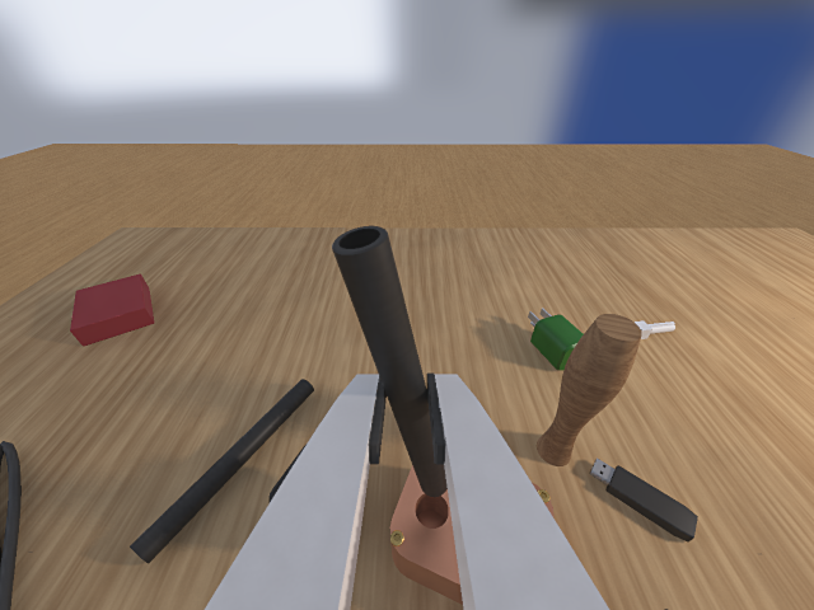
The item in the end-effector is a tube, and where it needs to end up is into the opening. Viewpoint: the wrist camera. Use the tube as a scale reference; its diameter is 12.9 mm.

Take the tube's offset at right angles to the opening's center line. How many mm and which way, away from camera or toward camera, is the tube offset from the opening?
1.7 mm away from the camera.
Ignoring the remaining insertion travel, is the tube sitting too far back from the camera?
Yes.
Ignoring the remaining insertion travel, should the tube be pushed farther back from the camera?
No.
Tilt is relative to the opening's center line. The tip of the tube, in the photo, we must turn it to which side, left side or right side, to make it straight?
left
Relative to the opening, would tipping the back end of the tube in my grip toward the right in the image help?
Yes
